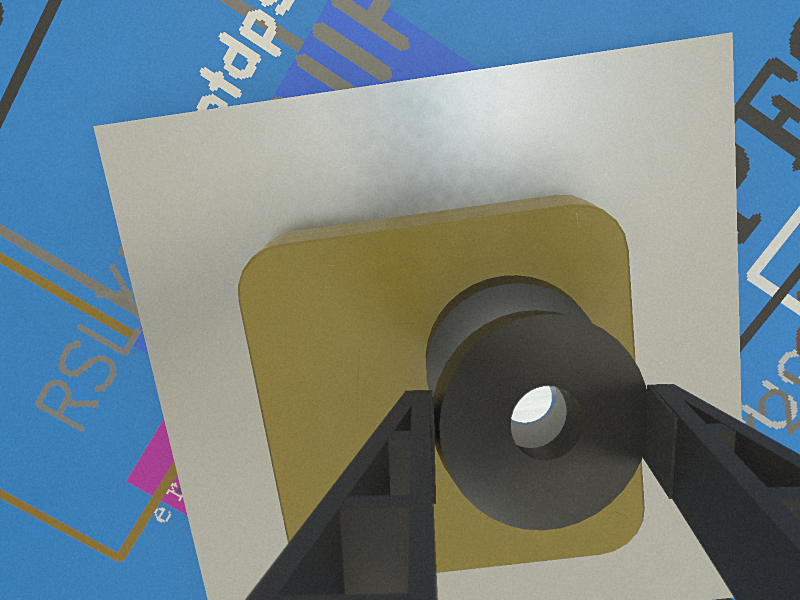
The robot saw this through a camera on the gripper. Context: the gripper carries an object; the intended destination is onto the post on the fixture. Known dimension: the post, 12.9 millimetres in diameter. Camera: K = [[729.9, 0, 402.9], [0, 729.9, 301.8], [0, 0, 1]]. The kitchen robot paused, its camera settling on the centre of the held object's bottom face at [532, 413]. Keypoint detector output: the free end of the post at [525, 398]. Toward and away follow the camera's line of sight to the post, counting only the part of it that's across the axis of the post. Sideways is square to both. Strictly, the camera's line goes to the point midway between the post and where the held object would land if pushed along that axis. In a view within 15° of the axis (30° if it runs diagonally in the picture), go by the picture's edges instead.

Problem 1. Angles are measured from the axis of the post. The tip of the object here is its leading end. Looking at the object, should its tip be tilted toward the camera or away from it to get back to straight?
toward
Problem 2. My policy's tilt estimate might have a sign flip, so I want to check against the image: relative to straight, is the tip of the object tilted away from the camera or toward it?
The tip is tilted away from the camera.
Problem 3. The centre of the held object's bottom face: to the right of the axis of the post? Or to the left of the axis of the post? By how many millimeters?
0.3 mm right
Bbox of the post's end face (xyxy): [499, 373, 551, 422]
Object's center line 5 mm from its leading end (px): [541, 419]
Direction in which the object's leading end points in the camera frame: [-0.15, -0.08, 0.99]
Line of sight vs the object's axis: 23 degrees
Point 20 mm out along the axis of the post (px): [541, 441]
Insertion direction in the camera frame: [0.02, -0.26, 0.97]
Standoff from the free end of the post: 7.5 mm
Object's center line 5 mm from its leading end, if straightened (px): [536, 423]
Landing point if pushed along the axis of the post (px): [526, 398]
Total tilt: 14 degrees
